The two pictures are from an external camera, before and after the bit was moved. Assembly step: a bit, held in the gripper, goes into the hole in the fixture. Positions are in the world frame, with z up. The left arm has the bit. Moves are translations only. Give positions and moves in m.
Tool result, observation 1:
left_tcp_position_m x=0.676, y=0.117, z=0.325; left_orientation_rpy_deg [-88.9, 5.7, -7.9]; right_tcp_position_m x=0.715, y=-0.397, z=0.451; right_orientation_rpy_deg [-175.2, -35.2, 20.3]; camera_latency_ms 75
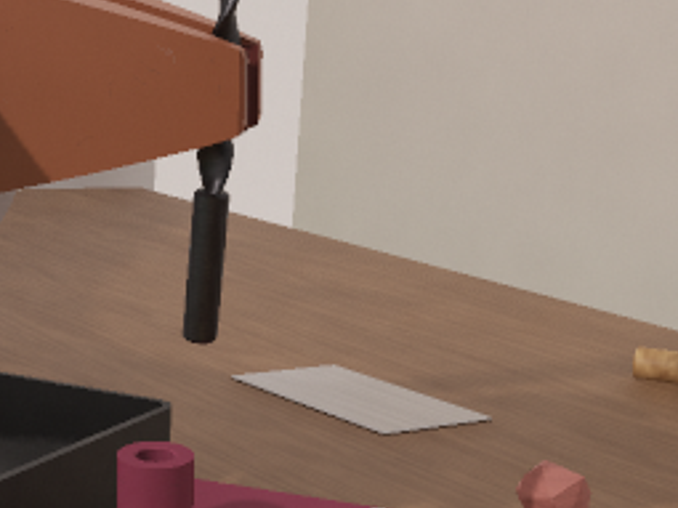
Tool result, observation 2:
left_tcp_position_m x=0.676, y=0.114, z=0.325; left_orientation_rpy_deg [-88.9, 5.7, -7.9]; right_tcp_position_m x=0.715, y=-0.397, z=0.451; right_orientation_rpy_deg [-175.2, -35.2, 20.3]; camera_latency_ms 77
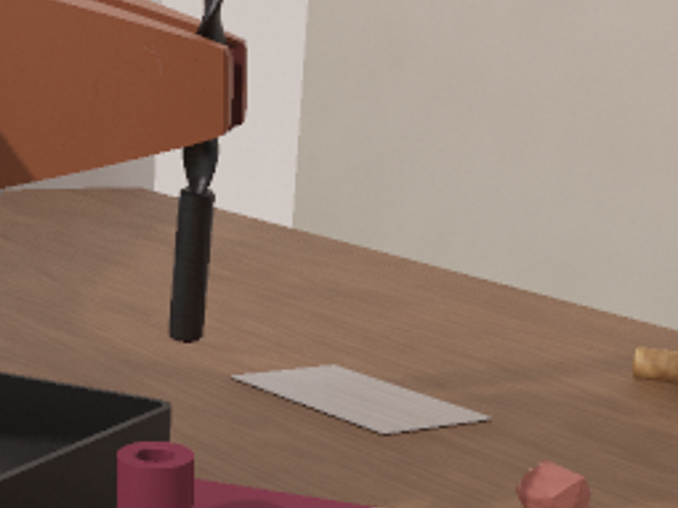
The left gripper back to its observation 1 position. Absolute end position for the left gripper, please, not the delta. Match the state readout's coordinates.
x=0.676, y=0.117, z=0.325
